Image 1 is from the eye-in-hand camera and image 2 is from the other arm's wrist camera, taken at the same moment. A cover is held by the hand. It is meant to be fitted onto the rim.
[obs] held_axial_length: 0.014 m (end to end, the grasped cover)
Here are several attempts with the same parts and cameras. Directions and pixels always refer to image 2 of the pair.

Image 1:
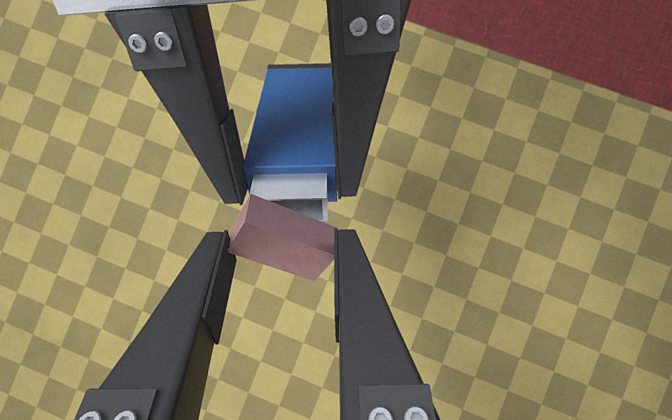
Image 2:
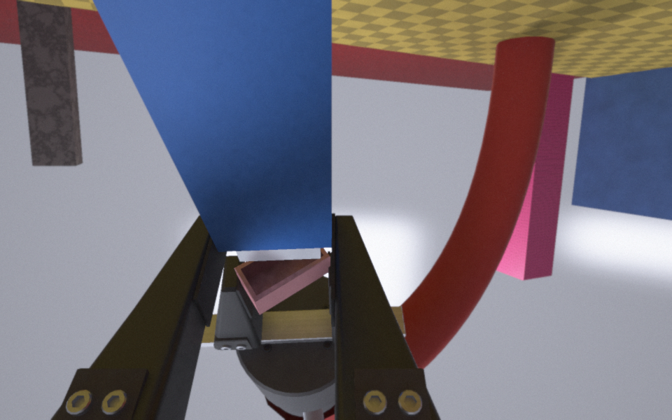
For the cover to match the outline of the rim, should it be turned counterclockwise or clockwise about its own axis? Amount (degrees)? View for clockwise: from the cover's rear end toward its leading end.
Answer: Counterclockwise, 31°

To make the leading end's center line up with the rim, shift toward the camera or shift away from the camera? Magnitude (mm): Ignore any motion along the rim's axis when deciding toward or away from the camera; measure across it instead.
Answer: Away, 2 mm

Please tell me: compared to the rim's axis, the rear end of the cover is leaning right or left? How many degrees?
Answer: 0°
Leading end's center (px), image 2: [282, 262]
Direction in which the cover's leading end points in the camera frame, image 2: [0.01, -0.55, -0.83]

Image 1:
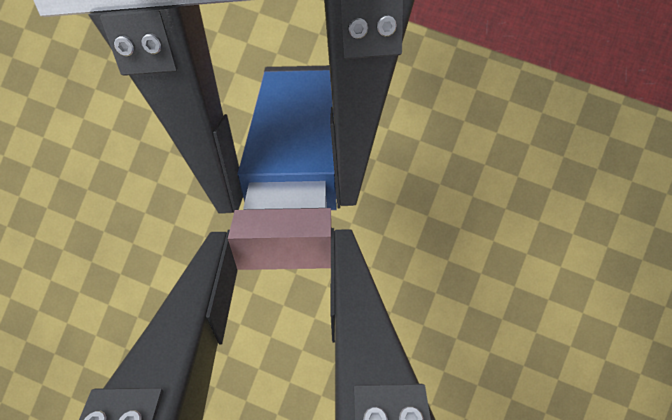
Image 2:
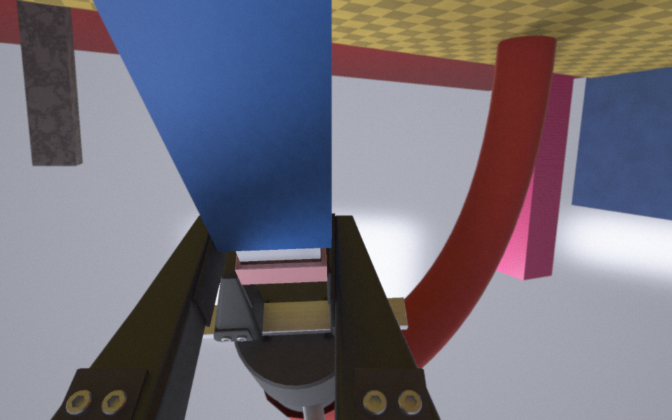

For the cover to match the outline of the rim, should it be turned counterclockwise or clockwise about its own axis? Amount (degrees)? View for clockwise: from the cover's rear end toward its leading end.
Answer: 0°

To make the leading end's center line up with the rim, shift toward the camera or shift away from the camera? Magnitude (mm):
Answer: 0 mm

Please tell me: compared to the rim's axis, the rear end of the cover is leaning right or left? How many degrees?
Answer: 0°
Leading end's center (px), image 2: [281, 247]
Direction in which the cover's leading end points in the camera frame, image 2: [0.01, -0.55, -0.83]
